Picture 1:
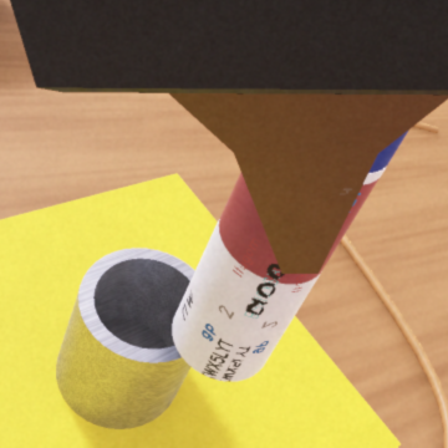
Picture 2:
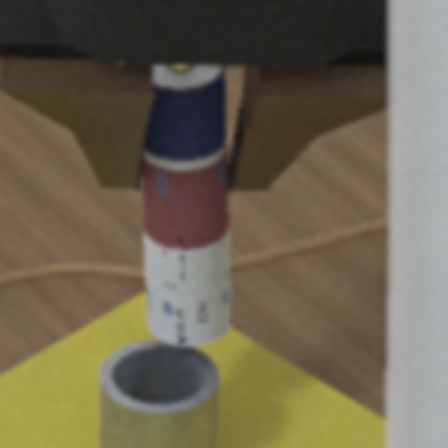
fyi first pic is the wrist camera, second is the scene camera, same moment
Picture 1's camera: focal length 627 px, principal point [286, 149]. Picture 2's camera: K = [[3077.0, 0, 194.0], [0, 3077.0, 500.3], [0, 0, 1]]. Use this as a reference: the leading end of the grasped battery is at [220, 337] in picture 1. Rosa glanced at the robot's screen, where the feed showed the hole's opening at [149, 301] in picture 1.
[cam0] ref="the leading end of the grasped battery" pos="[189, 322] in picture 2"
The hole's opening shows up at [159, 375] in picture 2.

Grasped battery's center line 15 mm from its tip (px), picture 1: [250, 282]
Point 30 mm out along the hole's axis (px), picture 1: [197, 188]
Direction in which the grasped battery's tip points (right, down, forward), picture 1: [-0.38, 0.76, 0.52]
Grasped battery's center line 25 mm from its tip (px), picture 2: [186, 227]
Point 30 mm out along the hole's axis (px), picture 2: [160, 261]
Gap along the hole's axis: 4.1 mm
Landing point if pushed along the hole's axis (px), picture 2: [189, 337]
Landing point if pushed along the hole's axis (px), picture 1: [213, 350]
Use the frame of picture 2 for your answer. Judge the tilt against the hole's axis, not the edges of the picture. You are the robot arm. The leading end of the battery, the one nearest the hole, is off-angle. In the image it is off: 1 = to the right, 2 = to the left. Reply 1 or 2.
1
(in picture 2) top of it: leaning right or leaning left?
left
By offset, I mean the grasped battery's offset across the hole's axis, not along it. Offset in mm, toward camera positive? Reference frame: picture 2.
-13.8 mm
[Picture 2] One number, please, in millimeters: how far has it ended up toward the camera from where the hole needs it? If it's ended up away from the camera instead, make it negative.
-13.8 mm
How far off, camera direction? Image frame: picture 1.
3.6 mm too close to the camera.
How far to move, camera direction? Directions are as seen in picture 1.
3.6 mm away from the camera.
